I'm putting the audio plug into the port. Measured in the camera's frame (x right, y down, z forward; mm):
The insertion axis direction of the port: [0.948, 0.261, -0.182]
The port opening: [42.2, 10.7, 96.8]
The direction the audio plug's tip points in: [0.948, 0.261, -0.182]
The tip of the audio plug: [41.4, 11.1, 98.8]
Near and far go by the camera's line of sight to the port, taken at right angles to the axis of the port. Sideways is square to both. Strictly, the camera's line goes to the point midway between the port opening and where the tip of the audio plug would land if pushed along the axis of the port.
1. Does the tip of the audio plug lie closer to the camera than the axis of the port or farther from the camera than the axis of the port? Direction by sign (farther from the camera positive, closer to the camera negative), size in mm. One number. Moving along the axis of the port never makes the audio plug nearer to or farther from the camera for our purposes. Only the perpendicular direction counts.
1.8

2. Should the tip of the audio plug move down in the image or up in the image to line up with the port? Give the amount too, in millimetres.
0.6 mm up

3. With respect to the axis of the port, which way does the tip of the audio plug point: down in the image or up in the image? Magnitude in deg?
0 degrees
